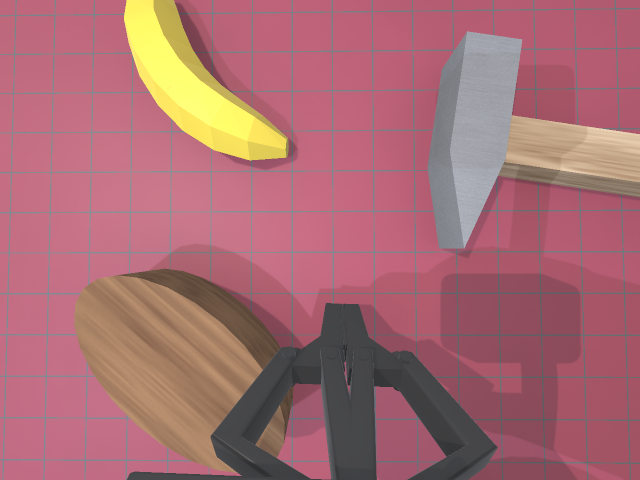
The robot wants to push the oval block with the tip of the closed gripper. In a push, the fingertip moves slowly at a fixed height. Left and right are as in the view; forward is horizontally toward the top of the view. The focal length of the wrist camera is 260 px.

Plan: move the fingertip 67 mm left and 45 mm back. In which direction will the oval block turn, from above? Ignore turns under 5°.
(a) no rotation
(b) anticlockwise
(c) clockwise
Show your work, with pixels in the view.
The push goes from (341, 311) to (198, 407).
In the view, it goes mostly left.
The center of mass is at (197, 356). Projected to the push's height, it's at (201, 353).
The push's line passes below the center of mass.
Pushing left, below the center of mass, turns it clockwise.
Answer: c

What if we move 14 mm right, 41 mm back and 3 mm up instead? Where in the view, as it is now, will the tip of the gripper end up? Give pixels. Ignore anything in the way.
(373, 404)
